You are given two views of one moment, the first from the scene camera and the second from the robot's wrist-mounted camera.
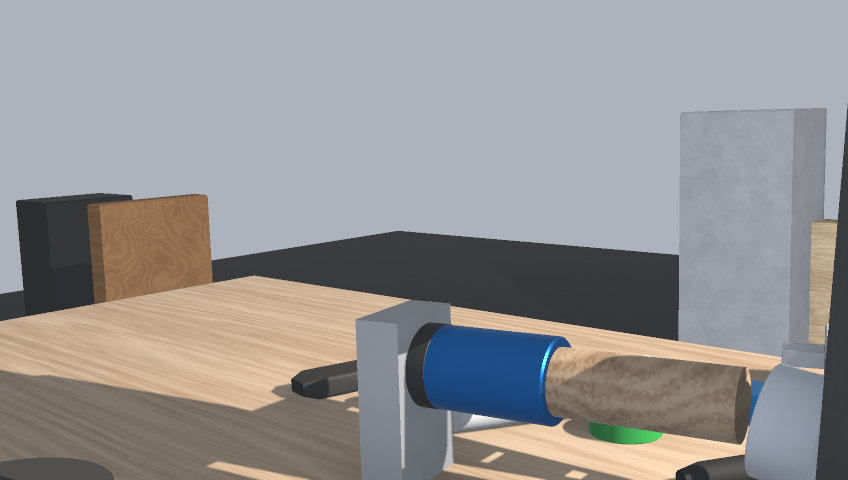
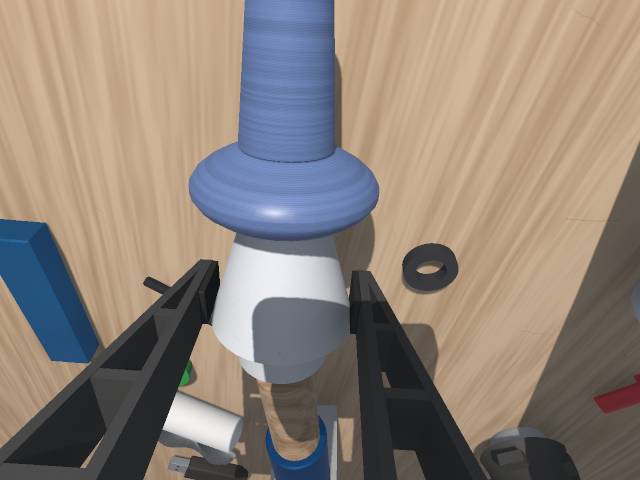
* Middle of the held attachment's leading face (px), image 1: (765, 419)
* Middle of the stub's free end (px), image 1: (743, 405)
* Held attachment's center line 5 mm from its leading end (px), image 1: (786, 426)
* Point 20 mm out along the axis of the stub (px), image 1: (829, 416)
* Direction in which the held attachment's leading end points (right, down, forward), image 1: [-0.79, -0.21, 0.58]
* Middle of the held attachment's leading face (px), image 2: (282, 348)
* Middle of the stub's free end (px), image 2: (283, 365)
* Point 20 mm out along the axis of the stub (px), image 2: (277, 327)
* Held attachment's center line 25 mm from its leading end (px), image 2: (283, 287)
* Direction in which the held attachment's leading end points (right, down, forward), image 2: [-0.06, 0.86, 0.50]
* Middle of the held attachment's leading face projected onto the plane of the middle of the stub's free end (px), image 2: (283, 358)
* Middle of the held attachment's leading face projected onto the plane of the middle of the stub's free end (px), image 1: (743, 416)
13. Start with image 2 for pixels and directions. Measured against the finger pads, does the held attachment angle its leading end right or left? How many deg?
0°
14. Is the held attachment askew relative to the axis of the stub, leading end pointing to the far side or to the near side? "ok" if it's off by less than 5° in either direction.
Near side
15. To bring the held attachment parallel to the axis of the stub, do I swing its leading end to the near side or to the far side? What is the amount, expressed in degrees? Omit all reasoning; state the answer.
7° to the far side
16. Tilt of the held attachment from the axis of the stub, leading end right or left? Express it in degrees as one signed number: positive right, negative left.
-8
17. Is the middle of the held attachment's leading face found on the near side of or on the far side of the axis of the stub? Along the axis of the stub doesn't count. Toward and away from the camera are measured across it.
Far side
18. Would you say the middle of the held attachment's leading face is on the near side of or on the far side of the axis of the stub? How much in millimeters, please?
2.9 mm to the far side
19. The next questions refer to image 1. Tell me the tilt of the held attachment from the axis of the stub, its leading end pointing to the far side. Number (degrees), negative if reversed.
3
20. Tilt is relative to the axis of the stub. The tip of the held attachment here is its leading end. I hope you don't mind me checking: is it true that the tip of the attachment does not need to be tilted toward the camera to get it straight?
No
